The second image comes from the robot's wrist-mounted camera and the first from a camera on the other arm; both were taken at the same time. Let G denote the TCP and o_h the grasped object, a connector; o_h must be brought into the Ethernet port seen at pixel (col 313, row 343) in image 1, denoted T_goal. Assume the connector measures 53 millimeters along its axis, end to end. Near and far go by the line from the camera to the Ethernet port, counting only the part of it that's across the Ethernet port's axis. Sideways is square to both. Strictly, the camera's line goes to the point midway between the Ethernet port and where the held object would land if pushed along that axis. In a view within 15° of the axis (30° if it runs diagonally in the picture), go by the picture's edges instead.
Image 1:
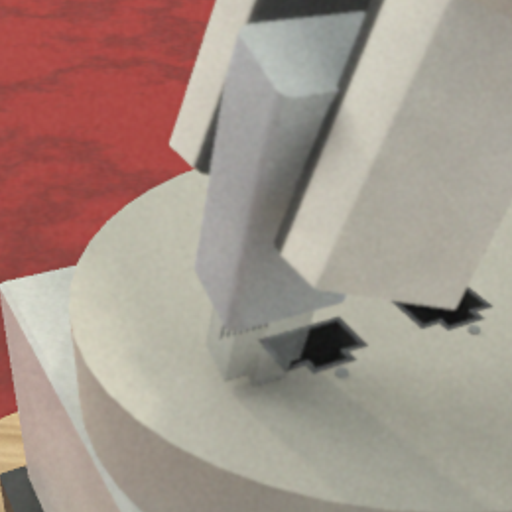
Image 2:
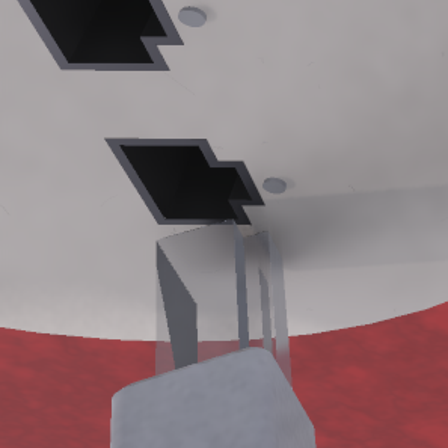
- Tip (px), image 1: (252, 352)
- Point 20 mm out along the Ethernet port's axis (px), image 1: (316, 223)
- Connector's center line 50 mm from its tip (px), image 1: (324, 71)
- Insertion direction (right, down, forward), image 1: [-0.06, 0.86, 0.50]
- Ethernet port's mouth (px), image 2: (181, 183)
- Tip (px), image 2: (214, 260)
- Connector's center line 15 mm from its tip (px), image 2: (219, 408)
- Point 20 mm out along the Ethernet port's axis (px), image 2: (91, 404)
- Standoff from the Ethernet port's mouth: 2.0 mm
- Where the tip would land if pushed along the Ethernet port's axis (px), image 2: (221, 241)
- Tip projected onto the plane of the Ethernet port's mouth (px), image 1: (252, 363)
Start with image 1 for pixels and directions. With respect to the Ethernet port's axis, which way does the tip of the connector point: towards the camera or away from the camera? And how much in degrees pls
Away, 17.7°
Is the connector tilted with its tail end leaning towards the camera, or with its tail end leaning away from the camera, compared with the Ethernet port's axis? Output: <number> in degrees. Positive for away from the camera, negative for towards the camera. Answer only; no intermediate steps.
-17.7
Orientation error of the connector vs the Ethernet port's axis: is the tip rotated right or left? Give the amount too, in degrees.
Left, 9.5°
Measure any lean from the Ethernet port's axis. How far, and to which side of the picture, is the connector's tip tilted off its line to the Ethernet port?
9.5° to the left
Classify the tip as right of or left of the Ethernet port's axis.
Left
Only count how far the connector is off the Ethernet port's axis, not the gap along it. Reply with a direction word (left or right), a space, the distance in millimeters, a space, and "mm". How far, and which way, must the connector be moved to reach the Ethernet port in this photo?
right 8.6 mm
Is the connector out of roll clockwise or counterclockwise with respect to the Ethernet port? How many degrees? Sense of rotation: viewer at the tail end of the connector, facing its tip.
0.0°
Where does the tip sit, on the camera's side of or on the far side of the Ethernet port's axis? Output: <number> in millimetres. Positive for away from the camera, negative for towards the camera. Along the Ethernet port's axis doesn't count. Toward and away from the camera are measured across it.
-5.1
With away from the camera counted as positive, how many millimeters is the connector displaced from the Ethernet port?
-5.1 mm
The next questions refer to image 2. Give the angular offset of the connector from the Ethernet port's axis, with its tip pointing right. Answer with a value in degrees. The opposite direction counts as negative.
-17.5
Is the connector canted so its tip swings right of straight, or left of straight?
Left
